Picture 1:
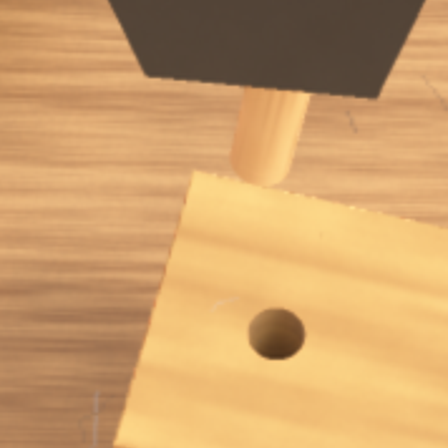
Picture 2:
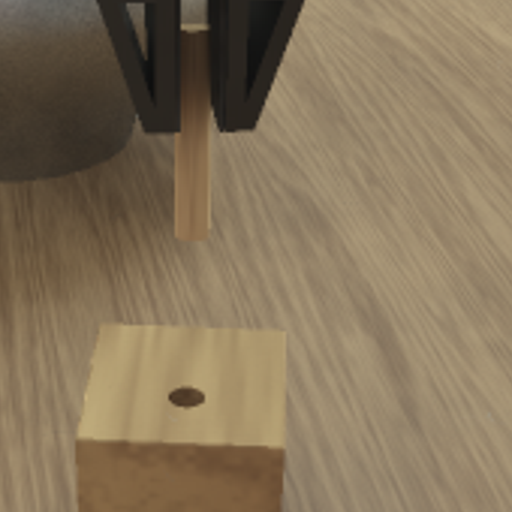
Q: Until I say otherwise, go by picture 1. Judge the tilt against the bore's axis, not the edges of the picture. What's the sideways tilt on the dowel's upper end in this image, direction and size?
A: Right, 7°
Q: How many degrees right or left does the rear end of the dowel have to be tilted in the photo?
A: 7° left.
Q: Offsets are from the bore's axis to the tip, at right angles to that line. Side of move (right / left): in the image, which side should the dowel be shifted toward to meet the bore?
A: Right
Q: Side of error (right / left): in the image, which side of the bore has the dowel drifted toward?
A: Left
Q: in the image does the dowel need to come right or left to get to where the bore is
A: right
